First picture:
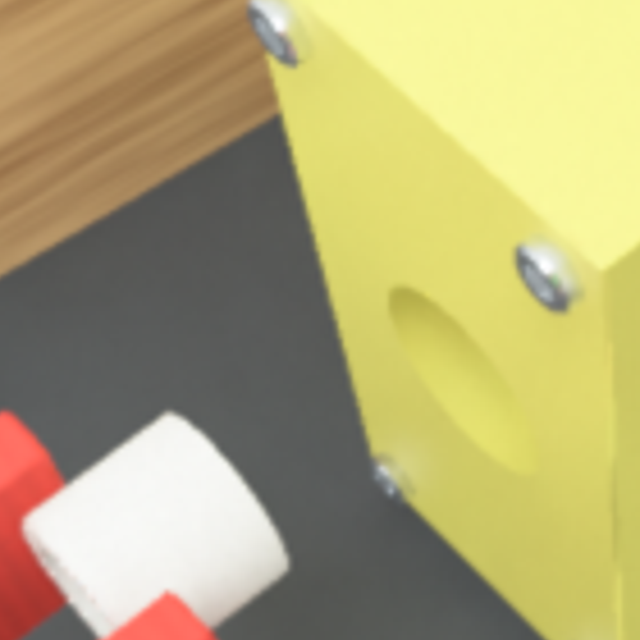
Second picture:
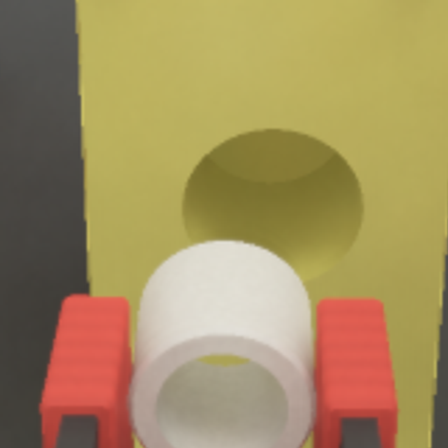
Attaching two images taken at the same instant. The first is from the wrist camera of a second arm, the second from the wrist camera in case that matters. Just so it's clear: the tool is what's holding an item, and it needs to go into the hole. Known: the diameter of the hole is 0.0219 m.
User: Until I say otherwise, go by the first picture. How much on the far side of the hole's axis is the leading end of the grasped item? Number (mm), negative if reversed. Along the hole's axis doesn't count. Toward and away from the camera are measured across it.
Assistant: 1.5

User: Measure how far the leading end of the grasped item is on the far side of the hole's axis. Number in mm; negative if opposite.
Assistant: 1.5

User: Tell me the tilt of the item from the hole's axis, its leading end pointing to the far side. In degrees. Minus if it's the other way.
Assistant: 2
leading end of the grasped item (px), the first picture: [226, 494]
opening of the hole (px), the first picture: [463, 381]
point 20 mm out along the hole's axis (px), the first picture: [299, 510]
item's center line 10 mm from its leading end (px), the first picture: [139, 559]
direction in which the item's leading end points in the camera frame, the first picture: [0.75, -0.61, 0.26]
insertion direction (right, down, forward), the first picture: [0.75, -0.63, 0.23]
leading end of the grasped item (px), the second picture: [225, 315]
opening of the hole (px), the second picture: [272, 210]
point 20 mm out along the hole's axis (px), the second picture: [275, 303]
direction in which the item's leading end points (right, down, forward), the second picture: [0.00, -0.39, 0.92]
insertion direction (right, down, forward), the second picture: [0.00, -0.42, 0.91]
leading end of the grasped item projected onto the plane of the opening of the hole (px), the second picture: [228, 200]
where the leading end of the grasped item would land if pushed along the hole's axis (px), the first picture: [425, 339]
